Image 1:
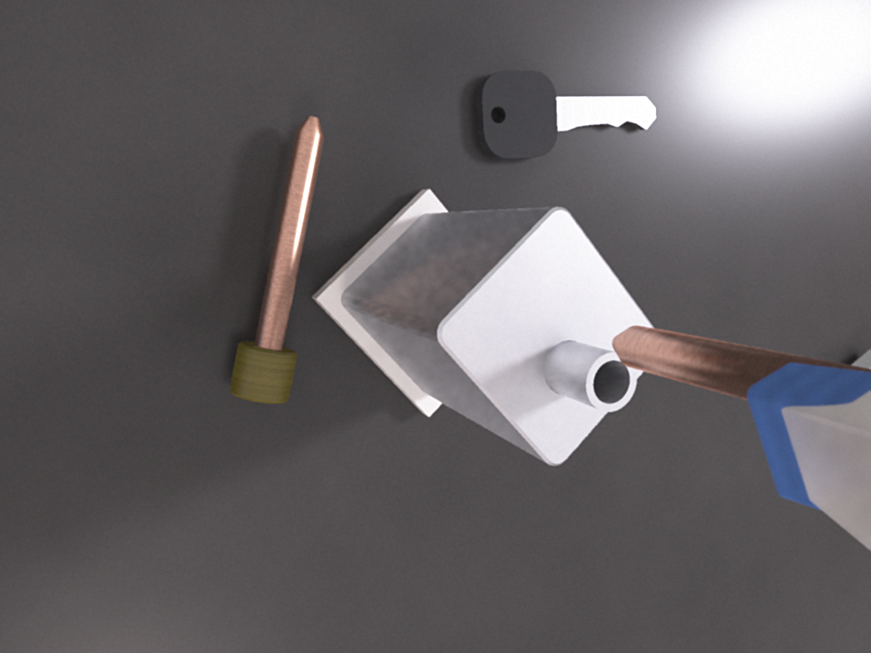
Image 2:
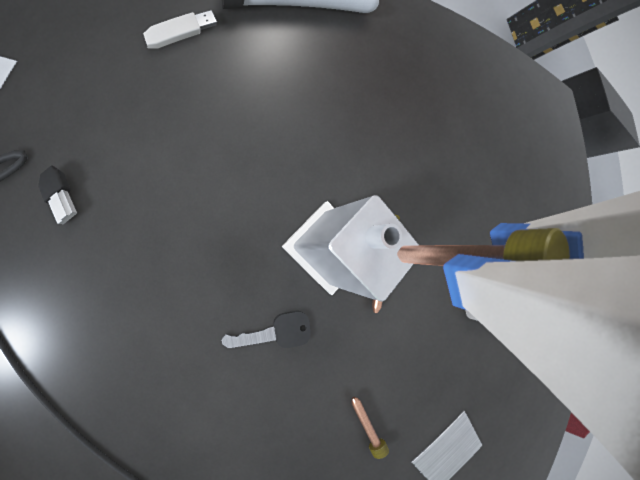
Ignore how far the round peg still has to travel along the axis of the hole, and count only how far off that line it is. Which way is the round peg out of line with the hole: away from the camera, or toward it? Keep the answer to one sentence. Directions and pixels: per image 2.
It is out of line away from the camera.

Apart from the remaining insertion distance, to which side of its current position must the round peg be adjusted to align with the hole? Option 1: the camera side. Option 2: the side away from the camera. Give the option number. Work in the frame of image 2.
1

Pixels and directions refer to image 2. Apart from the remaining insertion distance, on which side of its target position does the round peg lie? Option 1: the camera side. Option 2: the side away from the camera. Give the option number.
2

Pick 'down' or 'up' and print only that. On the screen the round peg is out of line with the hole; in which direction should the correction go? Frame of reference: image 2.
up

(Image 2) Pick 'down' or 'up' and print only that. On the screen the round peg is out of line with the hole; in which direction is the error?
down
